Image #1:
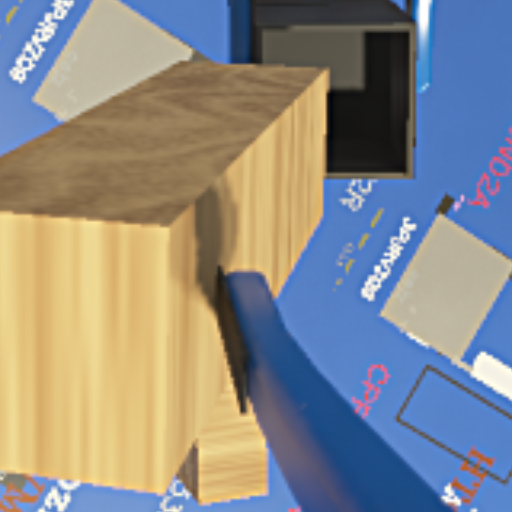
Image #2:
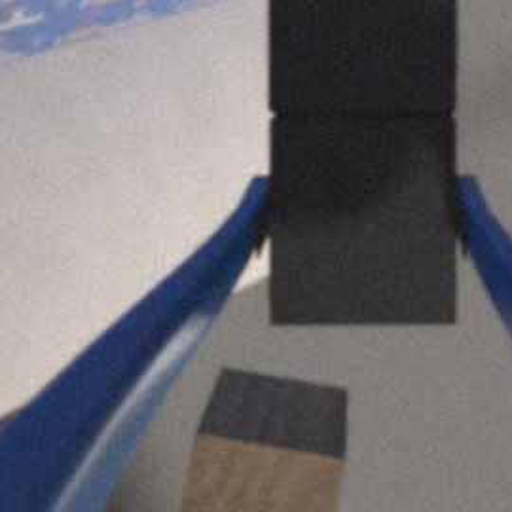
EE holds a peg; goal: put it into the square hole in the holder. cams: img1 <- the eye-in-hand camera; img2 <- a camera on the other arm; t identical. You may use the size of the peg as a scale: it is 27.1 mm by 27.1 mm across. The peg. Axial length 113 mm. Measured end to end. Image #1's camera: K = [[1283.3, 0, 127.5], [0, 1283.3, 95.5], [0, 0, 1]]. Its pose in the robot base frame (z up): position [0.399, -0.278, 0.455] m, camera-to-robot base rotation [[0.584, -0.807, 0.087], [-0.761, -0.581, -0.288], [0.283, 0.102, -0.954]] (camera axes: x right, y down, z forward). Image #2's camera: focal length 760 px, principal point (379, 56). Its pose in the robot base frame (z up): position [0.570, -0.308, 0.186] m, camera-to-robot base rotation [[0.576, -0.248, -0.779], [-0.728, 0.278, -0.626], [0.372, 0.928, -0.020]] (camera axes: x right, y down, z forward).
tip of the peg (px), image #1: (251, 138)
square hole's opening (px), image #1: (335, 102)
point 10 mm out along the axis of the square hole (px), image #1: (338, 111)
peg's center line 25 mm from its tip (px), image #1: (222, 166)
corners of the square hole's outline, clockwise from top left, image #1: (262, 30), (410, 29), (407, 173), (262, 173)
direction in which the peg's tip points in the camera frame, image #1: [0.28, -0.15, 0.95]
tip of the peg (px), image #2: (278, 409)
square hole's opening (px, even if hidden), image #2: (364, 294)
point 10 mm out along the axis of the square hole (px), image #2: (364, 346)
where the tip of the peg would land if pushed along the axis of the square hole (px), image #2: (278, 289)
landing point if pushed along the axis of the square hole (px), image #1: (250, 114)
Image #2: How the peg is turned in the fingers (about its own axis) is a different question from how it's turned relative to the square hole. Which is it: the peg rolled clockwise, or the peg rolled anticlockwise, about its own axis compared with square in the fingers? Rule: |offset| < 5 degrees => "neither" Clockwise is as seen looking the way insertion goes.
neither
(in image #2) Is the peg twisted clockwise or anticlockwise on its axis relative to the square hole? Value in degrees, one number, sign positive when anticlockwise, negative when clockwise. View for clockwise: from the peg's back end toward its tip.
-2
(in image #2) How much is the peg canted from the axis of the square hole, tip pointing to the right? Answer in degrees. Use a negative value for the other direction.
11
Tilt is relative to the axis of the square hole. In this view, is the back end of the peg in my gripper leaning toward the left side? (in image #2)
Yes
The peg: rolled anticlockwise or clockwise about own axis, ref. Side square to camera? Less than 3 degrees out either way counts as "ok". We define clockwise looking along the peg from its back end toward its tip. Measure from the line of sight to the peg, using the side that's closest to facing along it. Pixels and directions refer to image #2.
ok
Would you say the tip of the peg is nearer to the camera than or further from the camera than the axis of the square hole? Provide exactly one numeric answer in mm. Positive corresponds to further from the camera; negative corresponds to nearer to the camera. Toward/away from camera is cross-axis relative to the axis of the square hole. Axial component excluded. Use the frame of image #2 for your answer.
3.7
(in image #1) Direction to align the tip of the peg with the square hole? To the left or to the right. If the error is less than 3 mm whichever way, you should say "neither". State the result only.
right
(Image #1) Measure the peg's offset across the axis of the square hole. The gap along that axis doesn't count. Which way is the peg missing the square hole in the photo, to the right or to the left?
It's missing it to the left.
